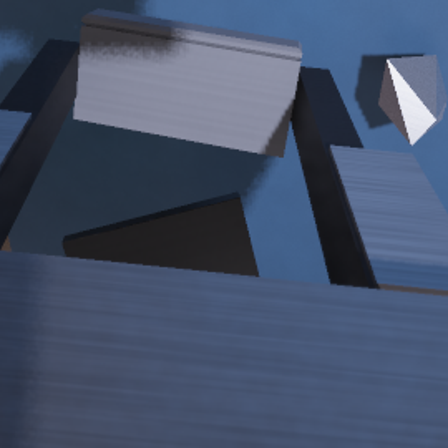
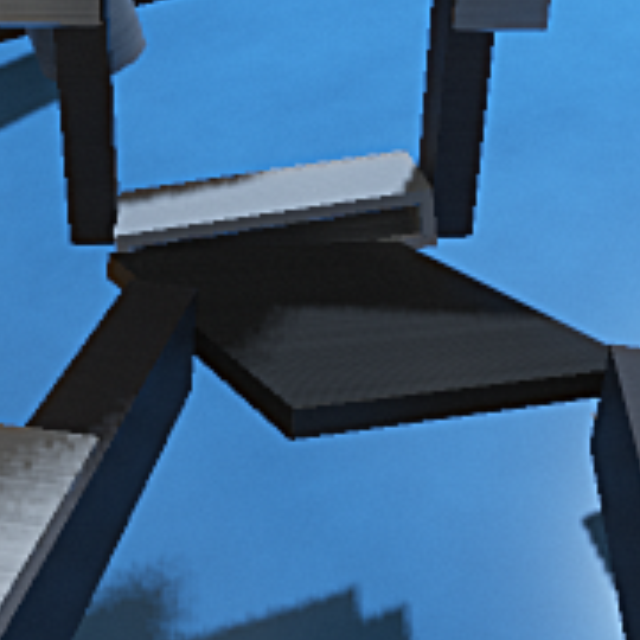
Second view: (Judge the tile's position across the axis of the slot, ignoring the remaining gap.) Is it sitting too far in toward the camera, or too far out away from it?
Too far in toward the camera
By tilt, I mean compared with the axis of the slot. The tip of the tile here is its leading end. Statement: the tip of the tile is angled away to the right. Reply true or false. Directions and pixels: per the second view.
false
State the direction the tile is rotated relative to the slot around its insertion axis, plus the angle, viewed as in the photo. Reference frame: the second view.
clockwise, 13°
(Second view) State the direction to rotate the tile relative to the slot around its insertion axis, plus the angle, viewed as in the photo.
counterclockwise, 13°
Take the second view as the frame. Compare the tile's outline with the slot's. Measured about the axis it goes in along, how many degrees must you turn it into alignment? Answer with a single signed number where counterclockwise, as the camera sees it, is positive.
+13 degrees
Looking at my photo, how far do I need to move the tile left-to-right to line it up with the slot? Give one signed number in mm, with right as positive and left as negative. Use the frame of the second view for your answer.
+4 mm
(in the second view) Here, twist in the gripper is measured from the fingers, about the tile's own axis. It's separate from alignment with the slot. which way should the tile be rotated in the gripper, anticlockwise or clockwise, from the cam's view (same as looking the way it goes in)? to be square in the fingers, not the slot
clockwise
